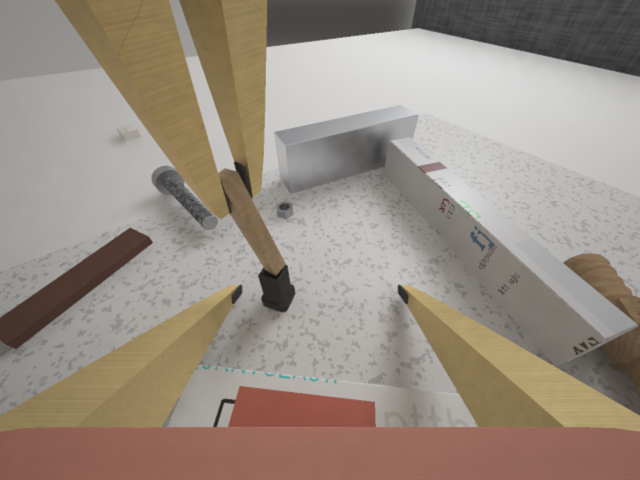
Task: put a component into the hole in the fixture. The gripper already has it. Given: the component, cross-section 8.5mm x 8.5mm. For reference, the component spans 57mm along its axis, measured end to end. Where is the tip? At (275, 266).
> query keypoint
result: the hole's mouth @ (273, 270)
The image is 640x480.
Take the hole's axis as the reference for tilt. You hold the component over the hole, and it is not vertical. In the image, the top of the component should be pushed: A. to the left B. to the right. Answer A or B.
B

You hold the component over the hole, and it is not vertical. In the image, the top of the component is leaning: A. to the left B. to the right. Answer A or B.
A

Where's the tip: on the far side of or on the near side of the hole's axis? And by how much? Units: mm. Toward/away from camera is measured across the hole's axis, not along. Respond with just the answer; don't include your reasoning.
Far side, 1.0 mm

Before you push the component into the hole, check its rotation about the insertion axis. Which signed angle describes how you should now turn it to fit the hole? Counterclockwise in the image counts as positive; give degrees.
+17°

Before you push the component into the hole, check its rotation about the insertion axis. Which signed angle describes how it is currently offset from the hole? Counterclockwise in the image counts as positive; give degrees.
-17°

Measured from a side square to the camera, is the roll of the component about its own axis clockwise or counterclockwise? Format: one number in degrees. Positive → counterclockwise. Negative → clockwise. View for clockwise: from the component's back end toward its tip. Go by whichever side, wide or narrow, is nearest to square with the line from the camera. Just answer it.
24

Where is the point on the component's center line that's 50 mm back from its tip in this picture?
(231, 191)

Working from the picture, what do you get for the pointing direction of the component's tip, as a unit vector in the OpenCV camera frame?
[0.23, 0.67, 0.71]

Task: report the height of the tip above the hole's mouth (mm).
1.4 mm

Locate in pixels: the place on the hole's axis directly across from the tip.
(272, 268)

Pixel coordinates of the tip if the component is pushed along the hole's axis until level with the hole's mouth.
(275, 268)
